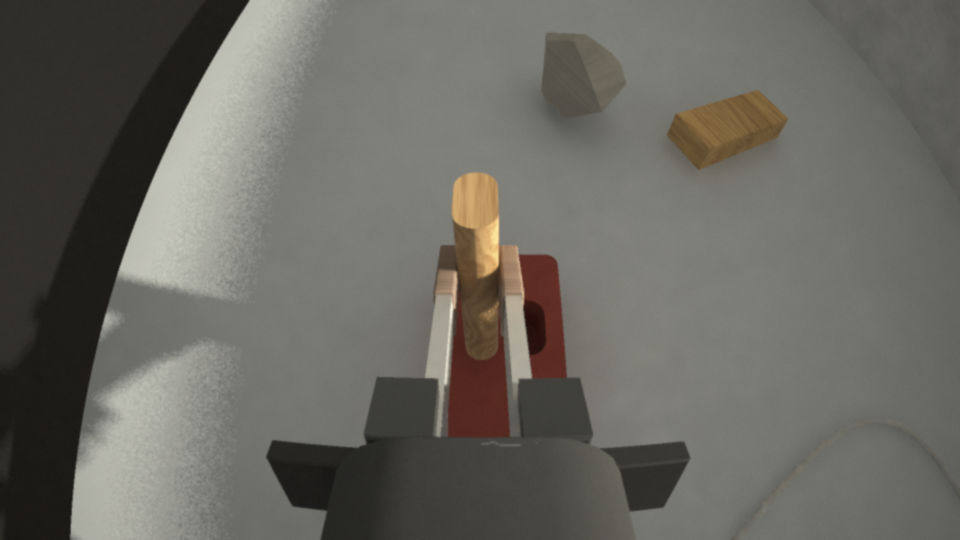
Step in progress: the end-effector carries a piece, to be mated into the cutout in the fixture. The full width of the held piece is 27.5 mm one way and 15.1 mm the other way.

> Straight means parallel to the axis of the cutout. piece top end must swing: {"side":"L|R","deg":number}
{"side":"R","deg":3.3}
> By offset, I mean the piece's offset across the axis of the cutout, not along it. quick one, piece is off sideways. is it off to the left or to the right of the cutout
to the left
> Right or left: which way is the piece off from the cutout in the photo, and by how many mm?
Left, 22 mm
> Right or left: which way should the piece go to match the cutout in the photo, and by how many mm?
Right, 22 mm
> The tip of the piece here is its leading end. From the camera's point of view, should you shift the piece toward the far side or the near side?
The far side
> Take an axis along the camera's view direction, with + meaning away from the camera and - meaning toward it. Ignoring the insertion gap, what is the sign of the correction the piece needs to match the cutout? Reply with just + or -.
+
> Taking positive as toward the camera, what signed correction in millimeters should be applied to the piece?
-11 mm
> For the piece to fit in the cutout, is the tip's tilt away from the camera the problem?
No
